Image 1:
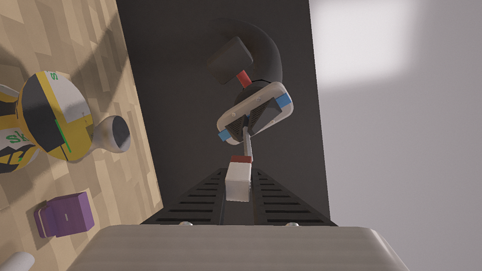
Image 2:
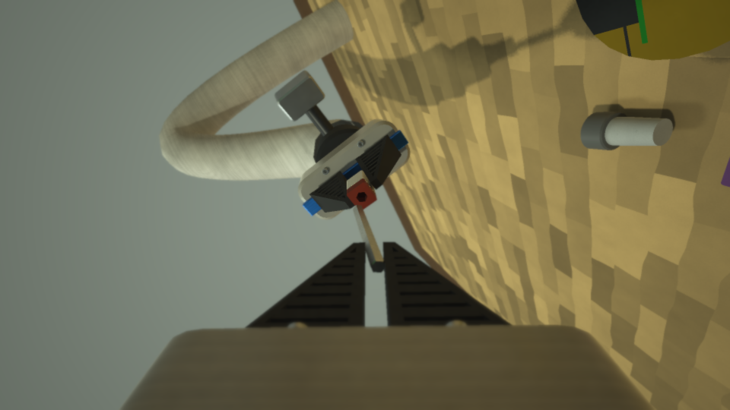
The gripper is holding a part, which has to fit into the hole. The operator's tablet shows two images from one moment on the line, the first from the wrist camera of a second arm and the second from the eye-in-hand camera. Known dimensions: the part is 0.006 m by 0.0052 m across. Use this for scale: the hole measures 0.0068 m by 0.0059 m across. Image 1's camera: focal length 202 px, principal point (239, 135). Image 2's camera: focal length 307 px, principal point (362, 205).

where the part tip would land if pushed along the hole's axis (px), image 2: (357, 203)
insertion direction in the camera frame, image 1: [-0.10, 0.37, -0.92]
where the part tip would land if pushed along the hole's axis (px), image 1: (248, 167)
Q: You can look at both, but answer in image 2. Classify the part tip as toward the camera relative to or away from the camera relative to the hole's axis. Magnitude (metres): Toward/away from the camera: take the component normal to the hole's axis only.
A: 0.0034 m away
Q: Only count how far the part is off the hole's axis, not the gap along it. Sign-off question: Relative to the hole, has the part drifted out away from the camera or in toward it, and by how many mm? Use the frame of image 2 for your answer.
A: Out away from the camera, 3.4 mm
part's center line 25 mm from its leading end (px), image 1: (247, 145)
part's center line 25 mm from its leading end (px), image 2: (364, 226)
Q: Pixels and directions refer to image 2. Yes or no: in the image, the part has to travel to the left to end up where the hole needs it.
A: No
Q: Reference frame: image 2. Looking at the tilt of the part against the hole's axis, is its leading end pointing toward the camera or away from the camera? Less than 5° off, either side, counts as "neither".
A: neither
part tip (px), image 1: (248, 160)
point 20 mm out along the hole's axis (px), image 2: (363, 210)
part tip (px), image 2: (358, 209)
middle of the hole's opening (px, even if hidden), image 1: (241, 165)
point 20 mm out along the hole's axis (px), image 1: (244, 151)
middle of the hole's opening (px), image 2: (361, 197)
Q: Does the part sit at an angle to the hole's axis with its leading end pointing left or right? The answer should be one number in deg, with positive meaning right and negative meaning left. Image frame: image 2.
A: -5
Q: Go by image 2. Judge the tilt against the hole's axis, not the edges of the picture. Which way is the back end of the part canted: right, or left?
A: It's canted right.
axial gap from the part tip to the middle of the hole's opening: 0.0098 m
